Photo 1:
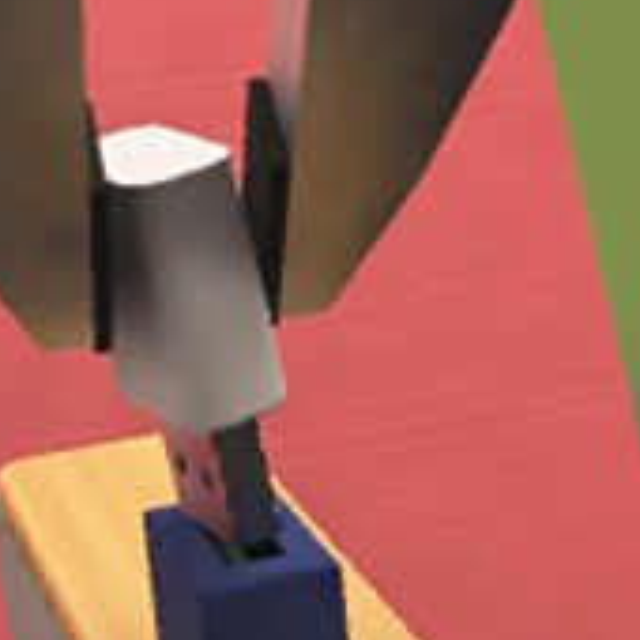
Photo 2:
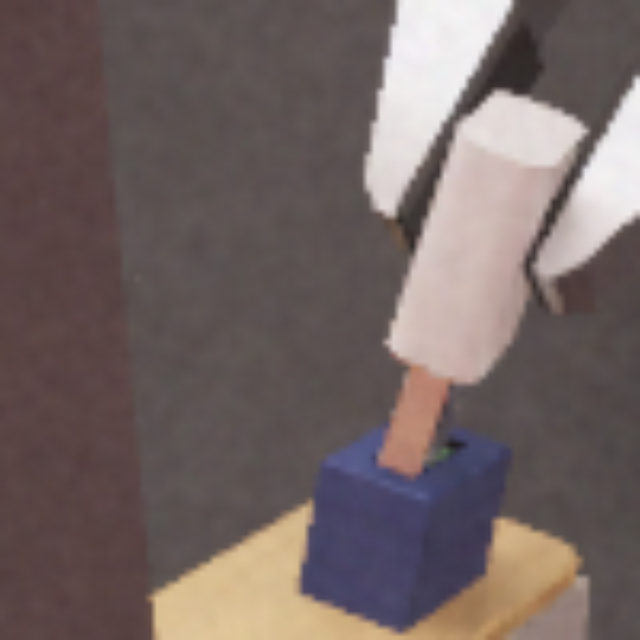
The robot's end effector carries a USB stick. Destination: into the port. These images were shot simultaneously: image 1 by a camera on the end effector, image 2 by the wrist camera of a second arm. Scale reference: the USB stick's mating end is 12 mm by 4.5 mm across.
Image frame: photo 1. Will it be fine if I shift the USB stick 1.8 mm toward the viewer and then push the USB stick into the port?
Not yet. Swing the USB stick's tail end 7° to the right and 2° away from the viewer, pivoting on its leading end. Turn it 11° clockwise, as seen from its tail end. Then make that move, and push it straight in.

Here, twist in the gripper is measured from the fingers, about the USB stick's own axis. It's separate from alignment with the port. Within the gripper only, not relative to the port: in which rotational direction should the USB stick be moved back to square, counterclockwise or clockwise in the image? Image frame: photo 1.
Clockwise
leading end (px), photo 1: [231, 522]
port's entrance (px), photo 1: [237, 534]
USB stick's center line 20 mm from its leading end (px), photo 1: [180, 310]
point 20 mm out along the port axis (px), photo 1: [213, 313]
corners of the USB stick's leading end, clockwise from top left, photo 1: [179, 512], [223, 494], [285, 533], [239, 552]
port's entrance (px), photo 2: [419, 452]
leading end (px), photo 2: [412, 452]
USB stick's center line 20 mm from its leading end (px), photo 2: [475, 268]
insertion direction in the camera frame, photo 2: [-0.17, 0.82, 0.55]
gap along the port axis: 0.4 mm
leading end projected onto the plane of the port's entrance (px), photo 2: [411, 456]
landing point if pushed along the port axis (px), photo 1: [231, 527]

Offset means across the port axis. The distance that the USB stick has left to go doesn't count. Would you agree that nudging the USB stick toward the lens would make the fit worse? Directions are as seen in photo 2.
Yes

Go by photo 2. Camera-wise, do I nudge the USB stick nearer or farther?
farther
